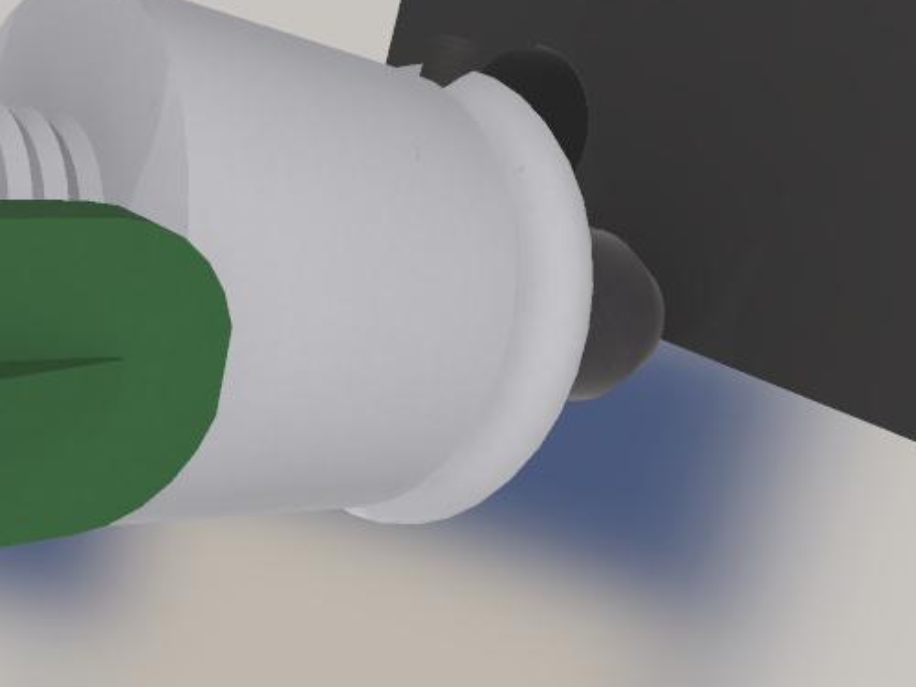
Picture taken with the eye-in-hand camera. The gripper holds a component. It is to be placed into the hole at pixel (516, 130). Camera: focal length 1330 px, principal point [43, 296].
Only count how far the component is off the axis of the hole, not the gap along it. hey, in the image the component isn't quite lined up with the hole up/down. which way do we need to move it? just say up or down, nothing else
up
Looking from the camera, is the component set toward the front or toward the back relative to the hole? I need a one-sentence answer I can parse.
It is set toward the front.
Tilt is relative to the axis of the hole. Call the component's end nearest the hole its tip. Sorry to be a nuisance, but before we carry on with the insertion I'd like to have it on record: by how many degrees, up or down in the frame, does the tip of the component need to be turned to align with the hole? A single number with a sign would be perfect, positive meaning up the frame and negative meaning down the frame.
+4°
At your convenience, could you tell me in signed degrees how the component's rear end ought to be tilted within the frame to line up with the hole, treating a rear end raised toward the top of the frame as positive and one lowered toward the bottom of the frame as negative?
-4°
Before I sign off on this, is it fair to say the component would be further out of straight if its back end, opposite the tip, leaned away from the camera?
Yes
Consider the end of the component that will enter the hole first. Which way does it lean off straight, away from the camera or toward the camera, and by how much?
Toward the camera, 2°
